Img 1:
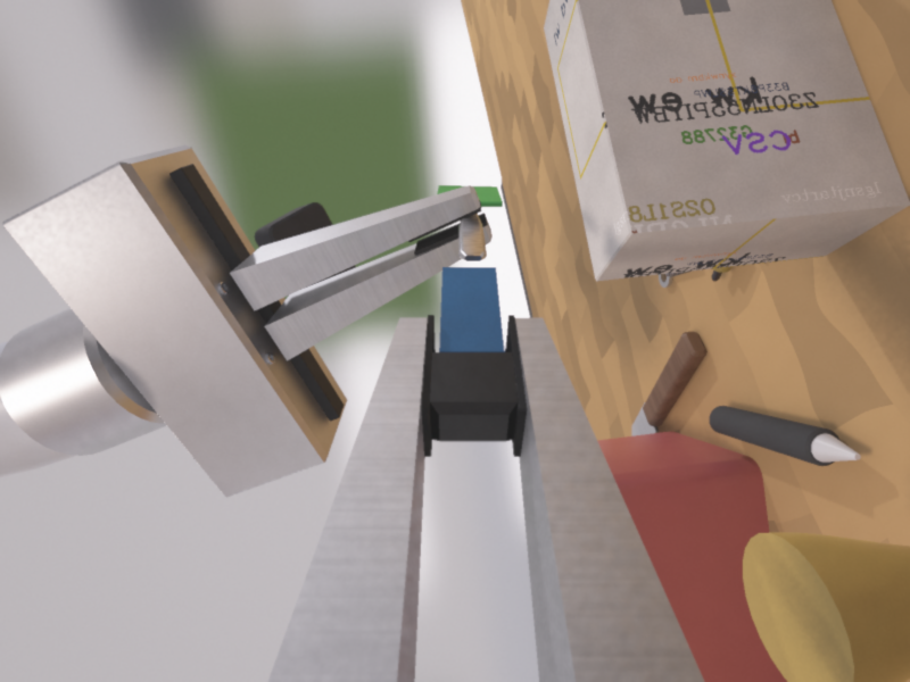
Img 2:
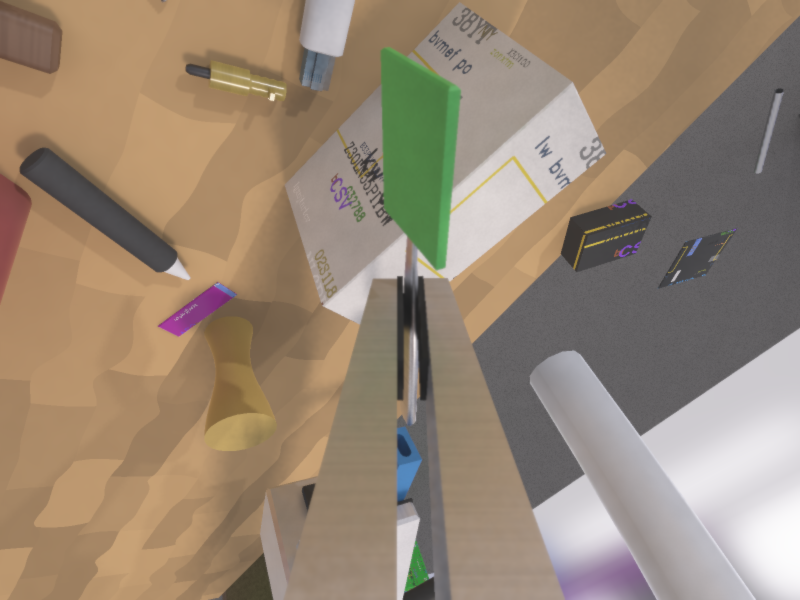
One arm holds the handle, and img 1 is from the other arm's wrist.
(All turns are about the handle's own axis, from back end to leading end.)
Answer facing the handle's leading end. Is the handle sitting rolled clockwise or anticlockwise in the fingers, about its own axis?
Clockwise
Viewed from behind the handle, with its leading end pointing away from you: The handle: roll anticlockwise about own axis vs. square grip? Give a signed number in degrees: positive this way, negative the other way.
24.4
